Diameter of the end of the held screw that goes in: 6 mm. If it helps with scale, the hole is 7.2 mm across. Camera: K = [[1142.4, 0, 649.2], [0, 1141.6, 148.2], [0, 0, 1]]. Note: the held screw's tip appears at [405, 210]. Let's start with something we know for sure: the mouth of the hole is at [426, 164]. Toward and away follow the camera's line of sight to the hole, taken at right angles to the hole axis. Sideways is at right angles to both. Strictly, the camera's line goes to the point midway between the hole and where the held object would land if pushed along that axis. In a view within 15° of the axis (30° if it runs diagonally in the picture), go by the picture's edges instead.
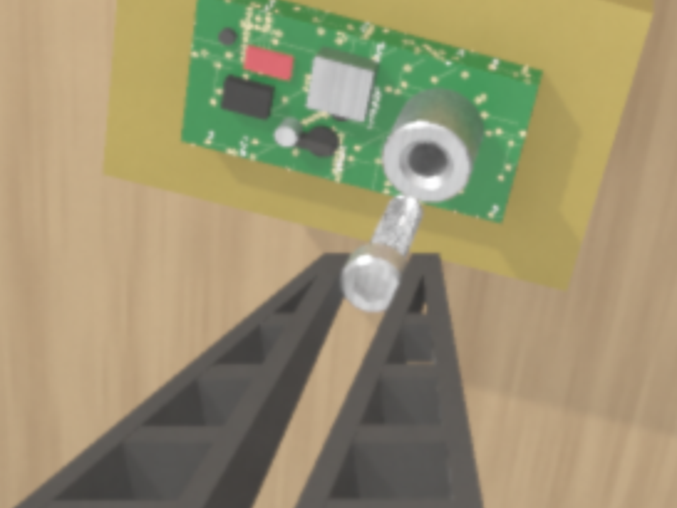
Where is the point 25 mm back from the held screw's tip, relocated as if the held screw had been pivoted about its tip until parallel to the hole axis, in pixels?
[369, 296]
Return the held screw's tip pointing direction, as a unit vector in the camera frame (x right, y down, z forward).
[0.00, -0.39, 0.92]
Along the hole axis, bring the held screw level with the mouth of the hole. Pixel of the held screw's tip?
[426, 161]
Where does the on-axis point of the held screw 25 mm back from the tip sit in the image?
[371, 285]
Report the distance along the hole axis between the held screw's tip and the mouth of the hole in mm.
17.6 mm
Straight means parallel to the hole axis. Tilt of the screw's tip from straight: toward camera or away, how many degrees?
Away, 4°
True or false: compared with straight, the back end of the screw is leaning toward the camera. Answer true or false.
true
